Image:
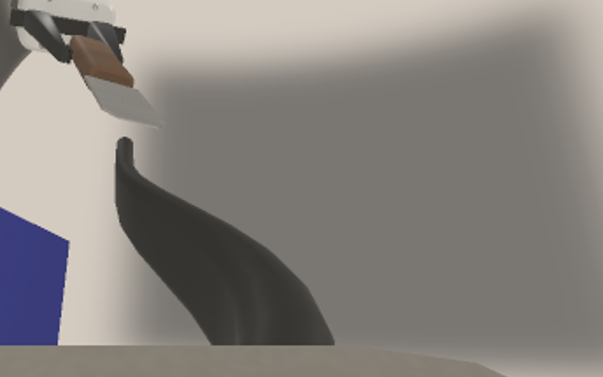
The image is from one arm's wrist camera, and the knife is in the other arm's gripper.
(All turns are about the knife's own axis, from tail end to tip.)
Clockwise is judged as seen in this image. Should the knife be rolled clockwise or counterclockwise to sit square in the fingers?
counterclockwise
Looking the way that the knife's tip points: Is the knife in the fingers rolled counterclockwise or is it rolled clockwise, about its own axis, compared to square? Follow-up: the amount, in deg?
counterclockwise, 6.9°
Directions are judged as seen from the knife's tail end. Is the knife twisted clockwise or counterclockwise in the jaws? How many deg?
counterclockwise, 6.9°
